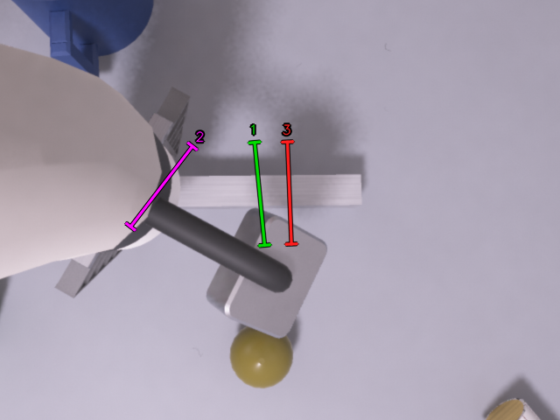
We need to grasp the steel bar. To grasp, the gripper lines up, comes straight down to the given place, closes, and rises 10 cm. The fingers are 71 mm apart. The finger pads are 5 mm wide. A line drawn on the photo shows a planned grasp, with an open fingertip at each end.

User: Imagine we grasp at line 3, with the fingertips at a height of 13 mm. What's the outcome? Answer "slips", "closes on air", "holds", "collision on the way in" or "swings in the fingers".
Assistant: holds
